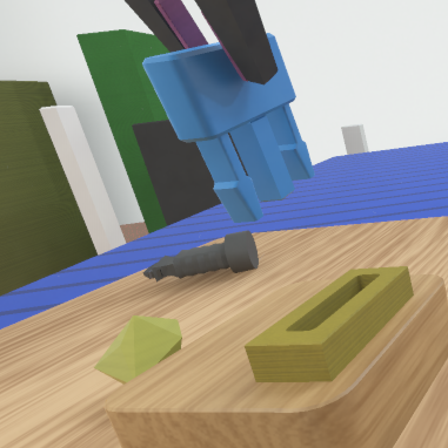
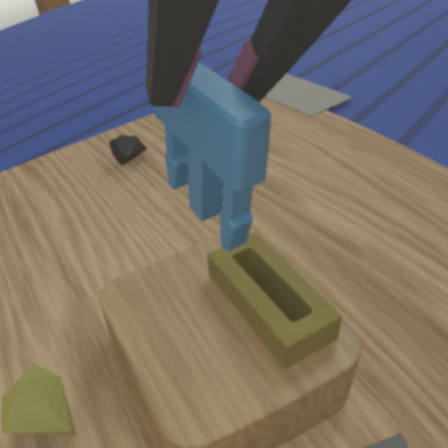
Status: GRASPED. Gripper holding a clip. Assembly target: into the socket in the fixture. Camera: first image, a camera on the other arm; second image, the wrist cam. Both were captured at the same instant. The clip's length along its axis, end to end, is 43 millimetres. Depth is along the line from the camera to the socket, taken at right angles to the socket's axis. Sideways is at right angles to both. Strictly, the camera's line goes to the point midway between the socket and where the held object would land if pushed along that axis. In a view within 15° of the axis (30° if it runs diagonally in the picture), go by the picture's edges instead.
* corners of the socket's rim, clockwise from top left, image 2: [230, 255], [250, 246], [314, 311], [292, 323]
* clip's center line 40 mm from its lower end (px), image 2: [204, 88]
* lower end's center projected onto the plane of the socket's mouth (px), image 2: [213, 286]
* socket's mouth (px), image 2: [270, 281]

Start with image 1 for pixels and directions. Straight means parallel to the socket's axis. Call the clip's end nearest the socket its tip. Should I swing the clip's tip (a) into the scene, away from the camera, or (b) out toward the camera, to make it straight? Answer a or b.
b
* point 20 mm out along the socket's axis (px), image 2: [270, 231]
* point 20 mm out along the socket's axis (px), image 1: [321, 233]

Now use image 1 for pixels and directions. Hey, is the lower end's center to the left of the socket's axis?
yes

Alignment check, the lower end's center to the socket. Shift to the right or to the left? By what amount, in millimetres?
right, 8 mm
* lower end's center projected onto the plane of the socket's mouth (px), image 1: [304, 289]
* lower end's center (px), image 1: [278, 196]

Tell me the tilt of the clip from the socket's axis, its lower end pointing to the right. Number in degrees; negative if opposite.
6

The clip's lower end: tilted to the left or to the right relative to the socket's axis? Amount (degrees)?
right, 6 degrees

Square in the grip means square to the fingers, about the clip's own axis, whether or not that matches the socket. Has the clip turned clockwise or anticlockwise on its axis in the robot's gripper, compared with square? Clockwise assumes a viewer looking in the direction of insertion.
anticlockwise

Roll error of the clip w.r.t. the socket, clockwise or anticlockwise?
anticlockwise

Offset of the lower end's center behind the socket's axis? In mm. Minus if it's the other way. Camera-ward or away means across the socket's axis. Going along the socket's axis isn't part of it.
17

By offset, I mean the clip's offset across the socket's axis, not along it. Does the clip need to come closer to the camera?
Yes.
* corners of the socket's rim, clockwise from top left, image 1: [282, 331], [357, 274], [381, 273], [312, 330]
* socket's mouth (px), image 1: [338, 299]
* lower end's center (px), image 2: [205, 211]

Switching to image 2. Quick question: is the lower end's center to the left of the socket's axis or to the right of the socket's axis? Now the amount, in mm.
left, 19 mm

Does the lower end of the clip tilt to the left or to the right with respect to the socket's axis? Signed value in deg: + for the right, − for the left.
-7

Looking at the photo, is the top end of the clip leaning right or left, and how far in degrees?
Right, 7°
